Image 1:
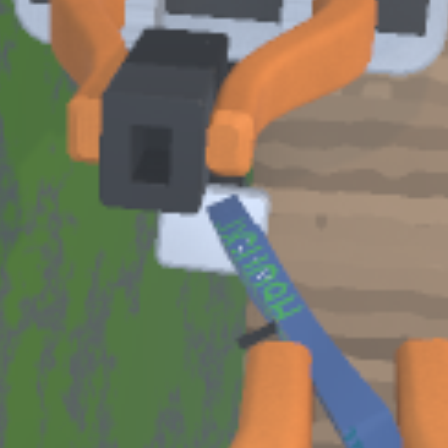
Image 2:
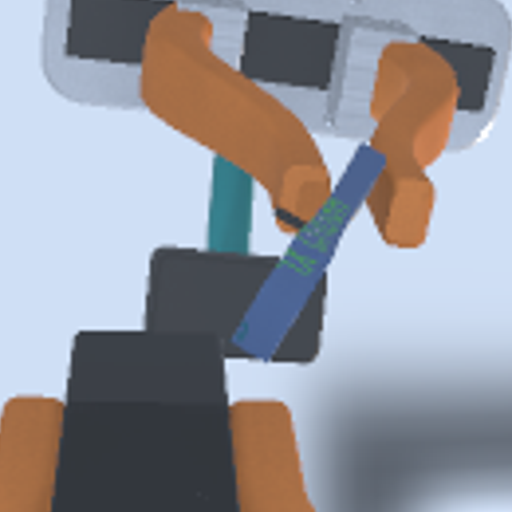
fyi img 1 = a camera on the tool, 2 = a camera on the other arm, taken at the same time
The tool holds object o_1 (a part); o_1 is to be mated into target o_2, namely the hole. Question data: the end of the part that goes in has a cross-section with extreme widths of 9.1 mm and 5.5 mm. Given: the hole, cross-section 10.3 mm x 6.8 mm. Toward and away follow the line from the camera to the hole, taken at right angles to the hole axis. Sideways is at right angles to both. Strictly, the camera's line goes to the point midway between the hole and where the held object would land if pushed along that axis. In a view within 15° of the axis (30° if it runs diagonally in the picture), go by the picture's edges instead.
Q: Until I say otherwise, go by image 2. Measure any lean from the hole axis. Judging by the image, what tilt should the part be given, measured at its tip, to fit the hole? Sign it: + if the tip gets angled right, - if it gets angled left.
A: 20.1°

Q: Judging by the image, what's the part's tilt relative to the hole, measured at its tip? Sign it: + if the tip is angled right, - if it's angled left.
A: -20.1°

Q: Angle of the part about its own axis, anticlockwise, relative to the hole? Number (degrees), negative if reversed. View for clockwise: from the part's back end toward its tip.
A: +24.1

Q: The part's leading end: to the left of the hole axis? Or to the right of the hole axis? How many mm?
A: Right, 15.1 mm

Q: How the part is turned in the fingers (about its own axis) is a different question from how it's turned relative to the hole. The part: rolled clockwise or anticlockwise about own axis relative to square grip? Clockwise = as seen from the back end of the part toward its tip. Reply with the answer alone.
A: Anticlockwise

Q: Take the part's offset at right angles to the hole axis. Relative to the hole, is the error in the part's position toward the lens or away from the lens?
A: Toward the lens

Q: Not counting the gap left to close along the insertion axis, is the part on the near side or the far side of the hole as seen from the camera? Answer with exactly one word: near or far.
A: near

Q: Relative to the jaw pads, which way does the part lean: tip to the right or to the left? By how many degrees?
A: Left, 20.6°

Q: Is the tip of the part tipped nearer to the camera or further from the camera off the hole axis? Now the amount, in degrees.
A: Nearer, 5.1°

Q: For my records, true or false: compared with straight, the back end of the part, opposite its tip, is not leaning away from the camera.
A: False
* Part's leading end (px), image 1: x=229, y=222
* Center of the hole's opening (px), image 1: x=150, y=155
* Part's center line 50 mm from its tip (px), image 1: x=335, y=386
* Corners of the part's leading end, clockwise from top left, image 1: x=205, y=207, x=234, y=193, x=252, y=235, x=224, y=249
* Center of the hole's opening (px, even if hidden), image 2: x=146, y=405
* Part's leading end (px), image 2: x=264, y=326
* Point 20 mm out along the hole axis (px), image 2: x=147, y=326
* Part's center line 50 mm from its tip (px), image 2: x=344, y=202
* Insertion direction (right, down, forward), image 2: [0.02, 0.36, -0.93]
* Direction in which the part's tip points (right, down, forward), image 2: [-0.33, 0.29, -0.90]
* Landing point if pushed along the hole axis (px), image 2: x=268, y=347
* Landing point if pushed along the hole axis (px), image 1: x=232, y=208
